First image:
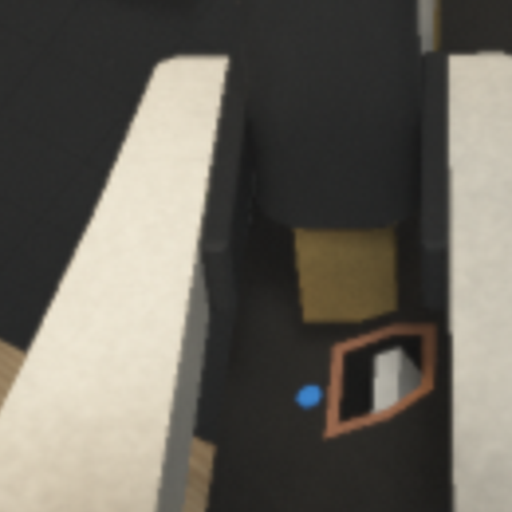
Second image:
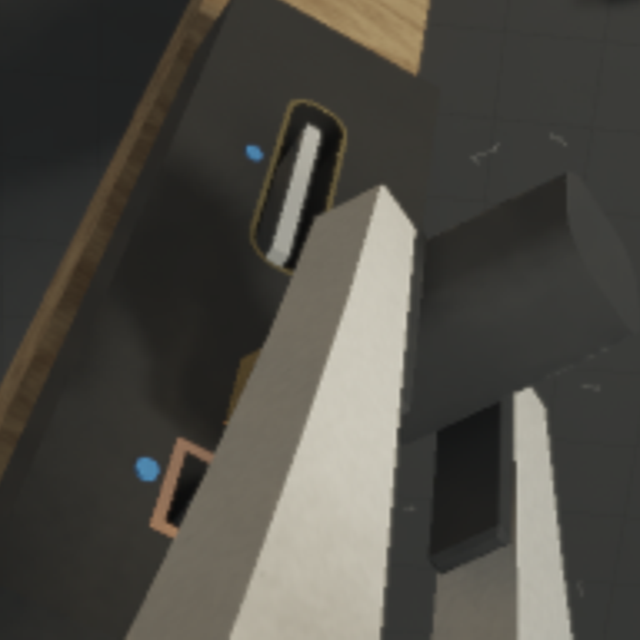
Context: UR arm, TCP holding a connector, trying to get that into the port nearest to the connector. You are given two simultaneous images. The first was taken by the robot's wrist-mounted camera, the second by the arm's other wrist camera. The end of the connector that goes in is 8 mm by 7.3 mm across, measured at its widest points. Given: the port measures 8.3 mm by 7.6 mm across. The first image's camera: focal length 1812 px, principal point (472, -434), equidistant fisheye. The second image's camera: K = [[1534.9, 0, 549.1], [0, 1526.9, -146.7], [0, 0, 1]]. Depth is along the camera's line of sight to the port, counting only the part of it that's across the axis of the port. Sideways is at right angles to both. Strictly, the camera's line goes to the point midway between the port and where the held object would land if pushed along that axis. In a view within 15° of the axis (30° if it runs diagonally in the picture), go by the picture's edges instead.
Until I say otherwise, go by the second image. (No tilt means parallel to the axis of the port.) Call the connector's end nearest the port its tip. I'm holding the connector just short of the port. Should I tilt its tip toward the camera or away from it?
Away from the camera.

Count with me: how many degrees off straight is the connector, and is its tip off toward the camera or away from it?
8 degrees, toward the camera.

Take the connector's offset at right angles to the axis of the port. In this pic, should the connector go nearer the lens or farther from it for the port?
Nearer

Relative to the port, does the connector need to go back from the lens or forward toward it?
Forward toward the lens, 5.2 mm.

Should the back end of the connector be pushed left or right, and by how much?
Left, 26°

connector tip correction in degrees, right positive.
26
